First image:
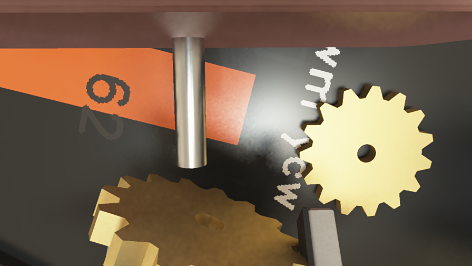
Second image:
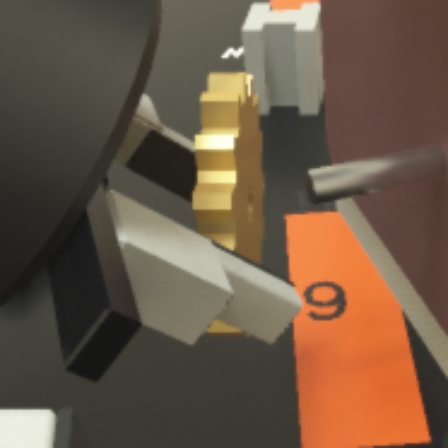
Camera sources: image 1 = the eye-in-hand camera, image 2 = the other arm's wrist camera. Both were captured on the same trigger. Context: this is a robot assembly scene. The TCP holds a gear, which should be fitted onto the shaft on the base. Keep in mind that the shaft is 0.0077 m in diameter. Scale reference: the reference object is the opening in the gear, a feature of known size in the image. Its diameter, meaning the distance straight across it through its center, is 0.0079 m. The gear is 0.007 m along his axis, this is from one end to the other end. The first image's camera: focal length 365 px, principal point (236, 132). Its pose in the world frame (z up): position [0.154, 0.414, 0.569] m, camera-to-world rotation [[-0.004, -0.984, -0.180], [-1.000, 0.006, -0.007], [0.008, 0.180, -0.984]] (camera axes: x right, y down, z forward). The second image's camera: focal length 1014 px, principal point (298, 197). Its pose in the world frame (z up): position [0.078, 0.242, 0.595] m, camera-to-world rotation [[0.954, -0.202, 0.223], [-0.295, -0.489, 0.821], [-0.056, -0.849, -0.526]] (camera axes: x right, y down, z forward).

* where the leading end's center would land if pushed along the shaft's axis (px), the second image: (316, 190)
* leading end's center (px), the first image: (209, 221)
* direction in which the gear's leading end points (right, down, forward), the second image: [1.00, 0.00, -0.07]
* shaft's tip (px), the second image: (310, 188)
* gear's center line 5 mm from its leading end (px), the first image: (203, 238)
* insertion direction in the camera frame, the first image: [0.00, -0.98, -0.18]
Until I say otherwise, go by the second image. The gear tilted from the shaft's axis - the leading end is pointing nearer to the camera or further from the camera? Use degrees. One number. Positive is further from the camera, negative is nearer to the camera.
-17
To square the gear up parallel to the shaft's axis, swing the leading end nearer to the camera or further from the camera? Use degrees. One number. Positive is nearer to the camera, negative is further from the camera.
-17
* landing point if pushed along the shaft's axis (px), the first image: (208, 165)
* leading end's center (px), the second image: (250, 204)
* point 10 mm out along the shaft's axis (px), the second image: (266, 197)
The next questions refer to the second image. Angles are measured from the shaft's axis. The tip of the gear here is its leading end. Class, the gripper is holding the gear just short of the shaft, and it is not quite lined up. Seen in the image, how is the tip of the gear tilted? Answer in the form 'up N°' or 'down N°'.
down 12°
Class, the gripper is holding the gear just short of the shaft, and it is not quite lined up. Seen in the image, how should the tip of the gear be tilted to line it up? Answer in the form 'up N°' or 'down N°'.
up 12°
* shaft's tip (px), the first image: (191, 163)
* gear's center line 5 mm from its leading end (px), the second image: (226, 204)
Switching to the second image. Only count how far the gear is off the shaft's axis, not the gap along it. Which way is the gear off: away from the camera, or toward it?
toward
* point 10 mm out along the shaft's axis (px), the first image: (192, 201)
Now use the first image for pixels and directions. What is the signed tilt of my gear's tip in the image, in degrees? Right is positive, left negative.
21°
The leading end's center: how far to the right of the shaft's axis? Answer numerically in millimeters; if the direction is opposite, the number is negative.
4.3
